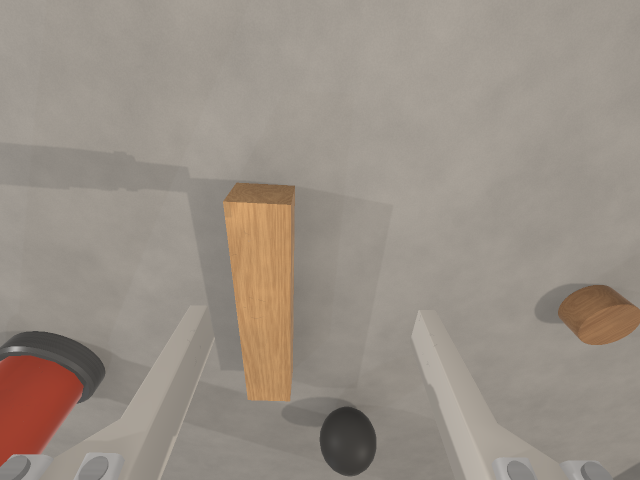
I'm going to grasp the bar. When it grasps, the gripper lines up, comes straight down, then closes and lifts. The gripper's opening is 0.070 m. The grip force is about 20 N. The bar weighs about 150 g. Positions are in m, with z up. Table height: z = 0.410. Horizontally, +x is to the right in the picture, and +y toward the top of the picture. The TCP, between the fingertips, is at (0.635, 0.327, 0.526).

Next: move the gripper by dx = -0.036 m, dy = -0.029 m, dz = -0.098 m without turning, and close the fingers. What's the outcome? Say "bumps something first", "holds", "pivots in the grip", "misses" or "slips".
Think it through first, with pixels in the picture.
Open fingertips: (213, 244) and (315, 247)
Their height above the table: 0.019 m
Way in: clear.
The fingers overlap it by 0.013 m from their tips.
Width at the pads: 0.039 m
Once gripped, the pads press on it head-on.
Weight: about 150 g
Center of mass: (267, 309), 0.062 m horizontally from the middle of where it's gripped
The pads can hold that.
Answer: holds
